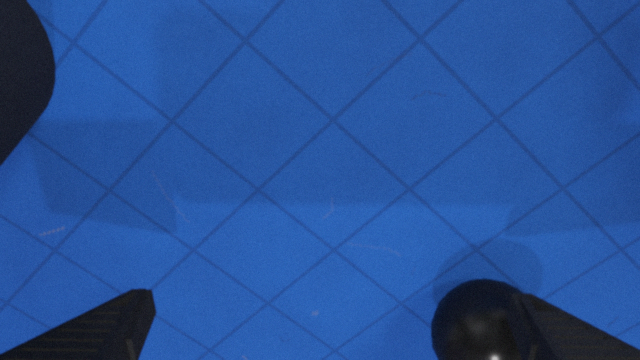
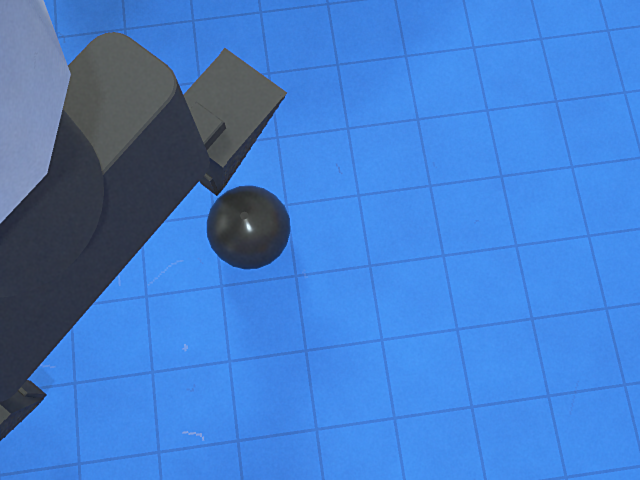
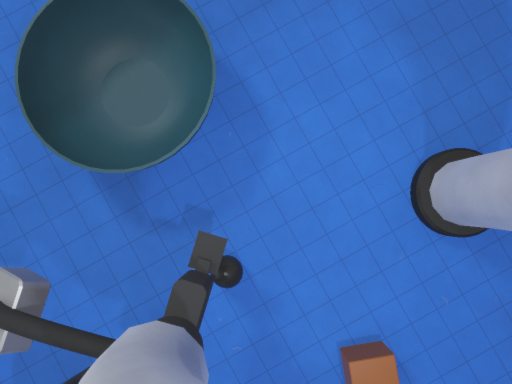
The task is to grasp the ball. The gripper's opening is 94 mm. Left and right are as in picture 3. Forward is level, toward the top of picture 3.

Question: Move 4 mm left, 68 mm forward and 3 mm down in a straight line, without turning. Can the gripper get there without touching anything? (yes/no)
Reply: yes
